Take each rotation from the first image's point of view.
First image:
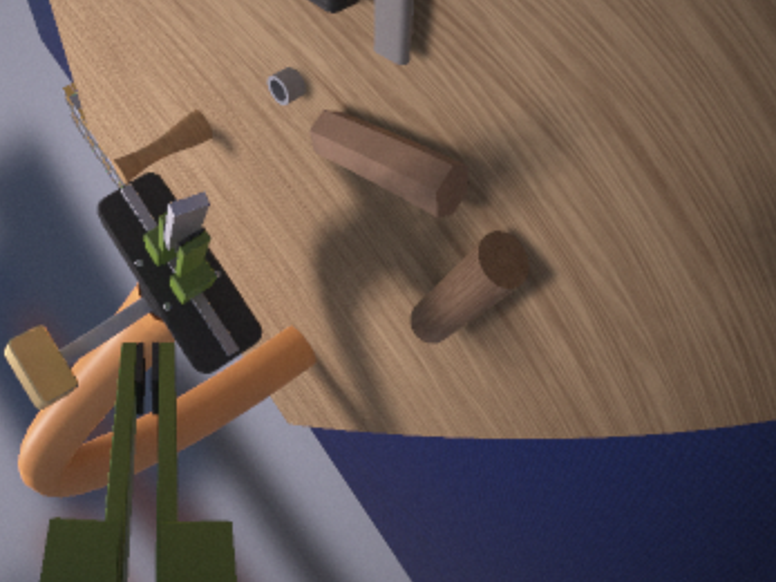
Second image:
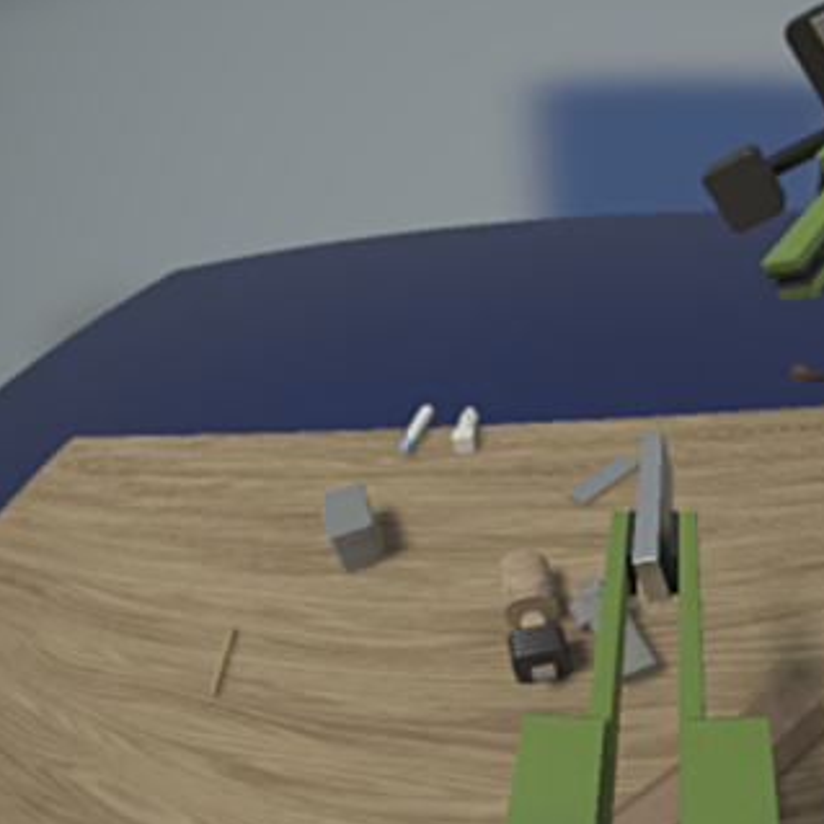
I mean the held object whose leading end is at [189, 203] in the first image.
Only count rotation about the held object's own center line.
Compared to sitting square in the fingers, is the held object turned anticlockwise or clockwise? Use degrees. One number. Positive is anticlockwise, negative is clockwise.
-12
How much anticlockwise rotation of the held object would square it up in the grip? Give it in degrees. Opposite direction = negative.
12
